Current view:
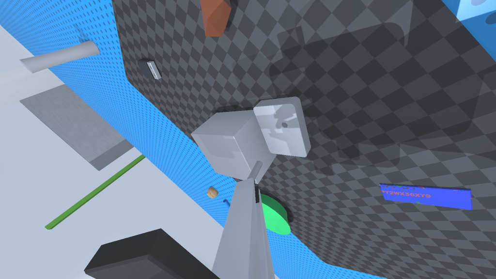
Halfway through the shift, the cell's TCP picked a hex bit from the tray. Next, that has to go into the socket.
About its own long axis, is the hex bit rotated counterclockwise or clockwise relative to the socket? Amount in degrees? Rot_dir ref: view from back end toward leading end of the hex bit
Hard to tell from this view: probably between 31 degrees clockwise and 18 degrees counterclockwise. I'd look again from closer, or from another side.
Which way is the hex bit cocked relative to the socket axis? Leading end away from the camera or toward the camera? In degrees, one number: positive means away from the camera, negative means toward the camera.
6
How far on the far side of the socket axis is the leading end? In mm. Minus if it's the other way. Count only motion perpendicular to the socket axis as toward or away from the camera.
13.9
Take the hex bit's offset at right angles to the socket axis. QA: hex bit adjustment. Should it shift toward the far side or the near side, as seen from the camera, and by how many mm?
Near side, 13.9 mm
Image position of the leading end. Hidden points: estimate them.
x=259, y=162
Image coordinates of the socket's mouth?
x=284, y=125
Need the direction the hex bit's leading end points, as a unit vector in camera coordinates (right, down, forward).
[0.41, -0.61, 0.67]
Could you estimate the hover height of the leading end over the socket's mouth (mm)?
41.7 mm
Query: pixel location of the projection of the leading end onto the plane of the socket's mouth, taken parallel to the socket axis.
x=279, y=134
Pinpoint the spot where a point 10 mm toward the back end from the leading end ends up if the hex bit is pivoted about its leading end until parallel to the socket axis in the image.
x=254, y=170
